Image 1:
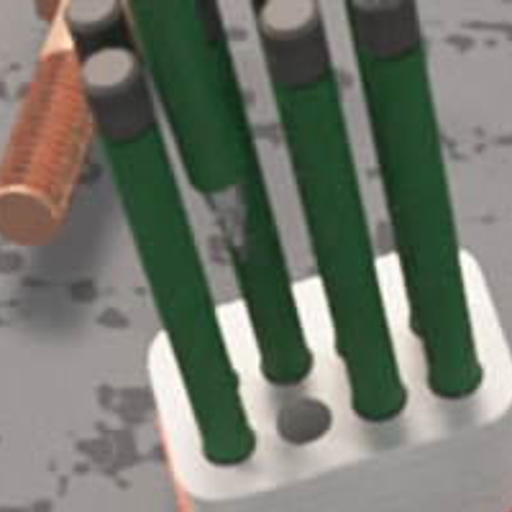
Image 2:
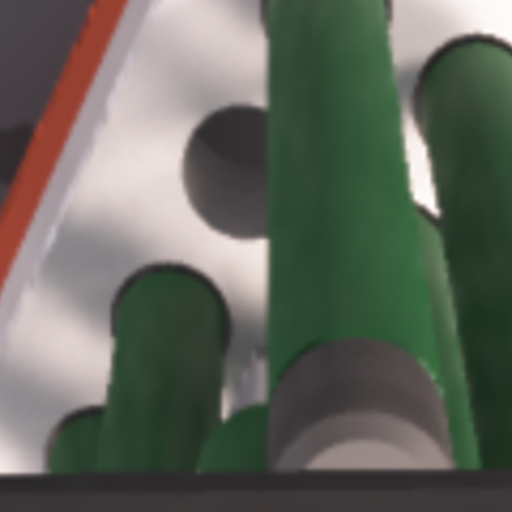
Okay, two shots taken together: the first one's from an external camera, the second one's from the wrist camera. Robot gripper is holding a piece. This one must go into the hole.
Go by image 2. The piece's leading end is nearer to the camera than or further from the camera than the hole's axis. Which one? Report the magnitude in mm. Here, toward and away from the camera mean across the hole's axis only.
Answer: 1.8 mm nearer
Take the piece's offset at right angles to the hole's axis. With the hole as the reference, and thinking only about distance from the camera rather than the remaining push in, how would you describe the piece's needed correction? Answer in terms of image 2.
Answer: Further from the camera
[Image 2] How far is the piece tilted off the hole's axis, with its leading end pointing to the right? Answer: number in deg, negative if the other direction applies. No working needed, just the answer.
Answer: -2
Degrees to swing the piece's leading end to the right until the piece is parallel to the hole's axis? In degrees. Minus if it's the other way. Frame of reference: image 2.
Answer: 2
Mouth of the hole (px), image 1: [304, 420]
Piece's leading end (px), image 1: [245, 260]
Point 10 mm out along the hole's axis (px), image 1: [294, 387]
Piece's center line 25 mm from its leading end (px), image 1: [210, 155]
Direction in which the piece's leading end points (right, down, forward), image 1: [0.25, 0.51, 0.82]
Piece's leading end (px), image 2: [260, 352]
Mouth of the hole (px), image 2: [245, 173]
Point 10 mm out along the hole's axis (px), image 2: [244, 213]
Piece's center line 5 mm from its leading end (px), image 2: [263, 380]
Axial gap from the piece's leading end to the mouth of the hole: 44.8 mm
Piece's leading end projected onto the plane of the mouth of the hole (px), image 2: [261, 151]
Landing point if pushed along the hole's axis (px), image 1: [291, 423]
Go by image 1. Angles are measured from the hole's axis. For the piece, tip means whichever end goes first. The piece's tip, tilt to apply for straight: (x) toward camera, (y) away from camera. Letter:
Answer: y
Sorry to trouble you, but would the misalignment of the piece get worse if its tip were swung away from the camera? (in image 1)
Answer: No
